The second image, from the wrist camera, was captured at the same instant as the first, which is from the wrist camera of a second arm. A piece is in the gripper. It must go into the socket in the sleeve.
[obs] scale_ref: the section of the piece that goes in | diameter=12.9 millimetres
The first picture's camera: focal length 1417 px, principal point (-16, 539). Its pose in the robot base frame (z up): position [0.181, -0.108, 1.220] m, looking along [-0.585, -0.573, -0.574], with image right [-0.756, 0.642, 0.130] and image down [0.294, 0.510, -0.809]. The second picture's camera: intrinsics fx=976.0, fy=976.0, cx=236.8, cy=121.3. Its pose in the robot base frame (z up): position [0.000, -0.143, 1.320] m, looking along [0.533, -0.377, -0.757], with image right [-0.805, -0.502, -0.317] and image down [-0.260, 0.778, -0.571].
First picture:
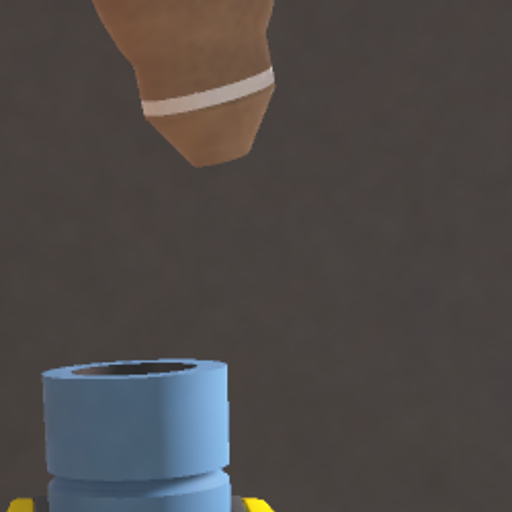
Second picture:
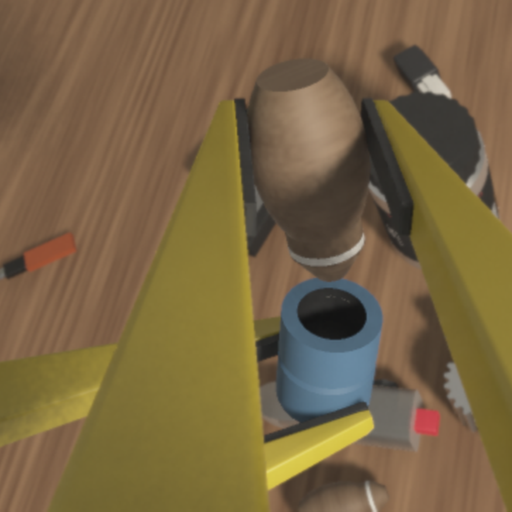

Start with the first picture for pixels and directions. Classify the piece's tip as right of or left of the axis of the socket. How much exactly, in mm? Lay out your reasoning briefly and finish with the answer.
Leading end at (220, 158), socket at (133, 368)
Gap along the axis ≈ 20.9 mm
Pushed straight in, it lands at (226, 367)
Its miss has a component of 92.2 px right
Scale that way ≈ 9.65 px/mm
Offset = 92.2 / 9.65 = 9.6 mm
Answer: 9.6 mm right

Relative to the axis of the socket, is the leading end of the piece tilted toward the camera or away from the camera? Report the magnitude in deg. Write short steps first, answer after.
If it were straight, the piece would be seen about 93° from end-on
It's seen about 80° from end-on
Its back end leans 93 - 80 = 13° toward the camera, so its leading end points away from the camera
Answer: 13° away

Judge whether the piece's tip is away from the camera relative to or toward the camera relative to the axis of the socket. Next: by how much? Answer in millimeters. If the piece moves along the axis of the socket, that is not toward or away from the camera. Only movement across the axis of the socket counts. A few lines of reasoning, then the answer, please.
The first picture: leading end at (220, 158), socket at (133, 368)
The second picture: leading end at (331, 271), socket at (331, 313)
Let g be the gap along the axis, d the offset away from the first picture's camera, and s the offset to the right in the first picture
s ≈ 9.6 mm
In the first picture it looks 20.5 mm out along the axis: 1.0 g + 0.09 d = 20.5
In the second picture it looks -0.8 mm across the axis (right is positive): 0.96 d + 0.28 s = -0.8
Solving: g = 20.8 mm, d = -3.6 mm
Answer: 3.6 mm toward
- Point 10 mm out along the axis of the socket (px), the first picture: (130, 273)
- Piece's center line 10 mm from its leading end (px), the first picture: (200, 56)
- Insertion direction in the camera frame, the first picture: [0.06, 0.98, 0.21]
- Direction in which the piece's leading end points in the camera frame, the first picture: [0.26, 0.89, 0.37]
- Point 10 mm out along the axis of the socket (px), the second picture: (336, 275)
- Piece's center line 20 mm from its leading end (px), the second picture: (312, 172)
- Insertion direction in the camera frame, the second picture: [-0.02, 0.81, 0.59]
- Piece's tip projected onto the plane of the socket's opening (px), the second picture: (322, 353)
